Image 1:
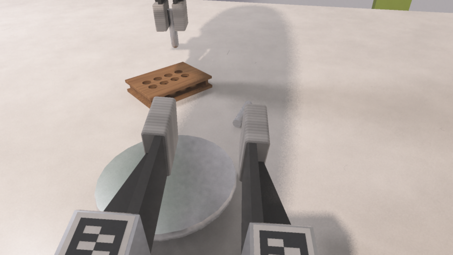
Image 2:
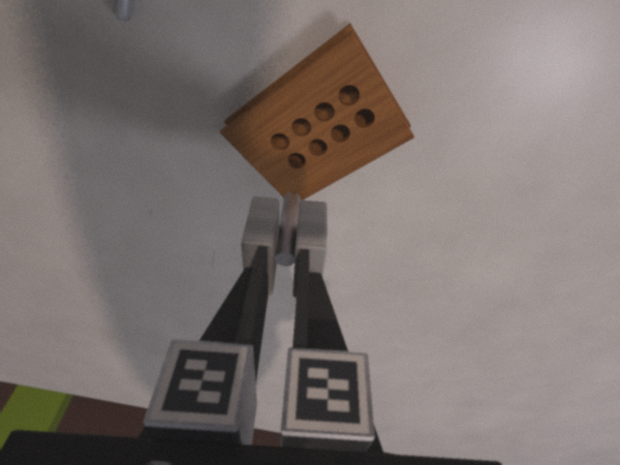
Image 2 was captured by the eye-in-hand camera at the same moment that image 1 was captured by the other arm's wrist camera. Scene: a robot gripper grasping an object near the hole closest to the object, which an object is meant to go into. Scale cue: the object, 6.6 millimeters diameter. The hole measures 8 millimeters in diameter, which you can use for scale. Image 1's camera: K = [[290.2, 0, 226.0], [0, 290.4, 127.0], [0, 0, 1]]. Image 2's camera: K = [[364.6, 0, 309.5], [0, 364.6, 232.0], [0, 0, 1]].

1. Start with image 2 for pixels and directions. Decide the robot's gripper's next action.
It's lined up and straight, so guide it straight in.
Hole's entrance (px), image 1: (178, 71)
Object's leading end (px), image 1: (175, 47)
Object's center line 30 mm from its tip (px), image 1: (171, 13)
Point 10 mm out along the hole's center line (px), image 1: (177, 61)
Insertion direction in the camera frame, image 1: [0.02, 0.82, 0.57]
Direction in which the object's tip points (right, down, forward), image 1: [0.02, 0.82, 0.57]
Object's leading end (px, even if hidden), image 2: (292, 194)
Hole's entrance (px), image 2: (296, 160)
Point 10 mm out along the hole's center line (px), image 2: (295, 174)
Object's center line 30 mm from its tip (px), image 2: (285, 252)
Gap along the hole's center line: 23.6 mm
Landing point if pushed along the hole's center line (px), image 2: (296, 160)
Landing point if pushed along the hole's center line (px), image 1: (178, 71)
